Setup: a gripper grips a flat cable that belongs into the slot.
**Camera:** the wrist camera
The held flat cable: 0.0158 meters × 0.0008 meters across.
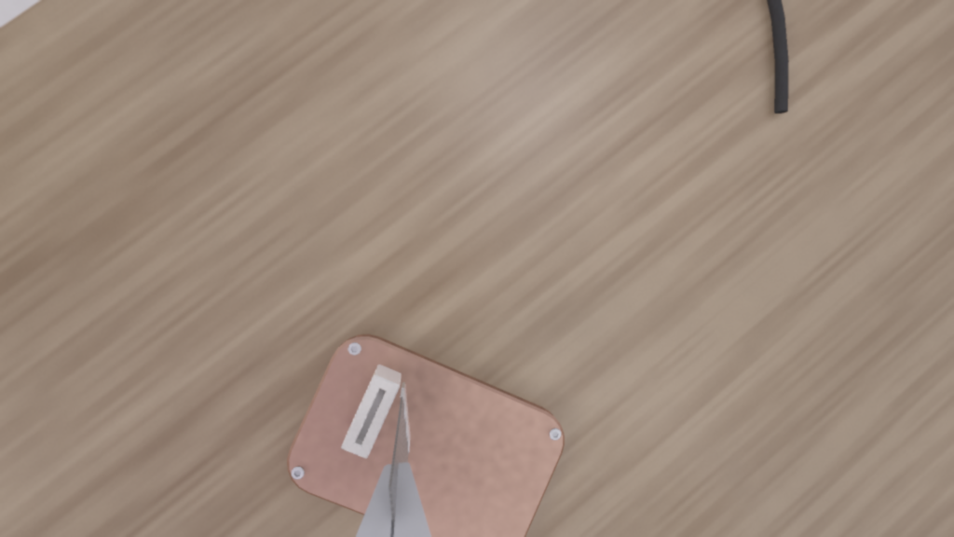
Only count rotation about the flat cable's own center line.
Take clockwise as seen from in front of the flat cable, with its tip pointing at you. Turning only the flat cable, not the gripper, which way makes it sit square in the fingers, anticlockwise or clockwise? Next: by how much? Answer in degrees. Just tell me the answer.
Clockwise, 0.6°

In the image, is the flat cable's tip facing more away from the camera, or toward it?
Away
